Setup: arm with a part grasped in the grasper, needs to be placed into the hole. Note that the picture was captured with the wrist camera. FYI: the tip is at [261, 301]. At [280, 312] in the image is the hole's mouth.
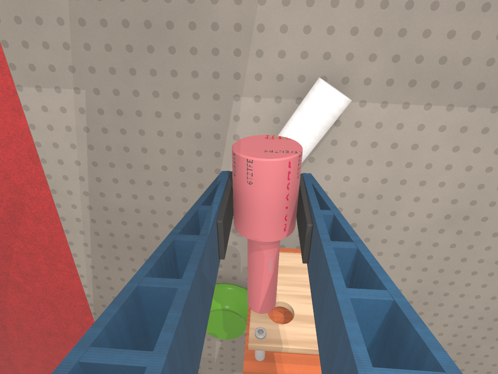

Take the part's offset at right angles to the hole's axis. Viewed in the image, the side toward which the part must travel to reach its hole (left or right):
Right

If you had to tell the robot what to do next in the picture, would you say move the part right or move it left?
I'd say move it right.

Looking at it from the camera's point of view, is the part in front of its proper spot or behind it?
front

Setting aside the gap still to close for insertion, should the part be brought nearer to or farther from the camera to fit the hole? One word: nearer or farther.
farther

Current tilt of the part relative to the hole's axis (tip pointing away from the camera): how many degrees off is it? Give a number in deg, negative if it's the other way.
0
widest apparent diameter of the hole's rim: 27 px
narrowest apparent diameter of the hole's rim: 22 px
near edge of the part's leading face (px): [260, 313]
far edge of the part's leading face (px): [262, 290]
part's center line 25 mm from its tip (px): [263, 258]
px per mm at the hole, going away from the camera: 1.7
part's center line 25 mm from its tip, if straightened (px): [263, 258]
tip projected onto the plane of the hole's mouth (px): [260, 332]
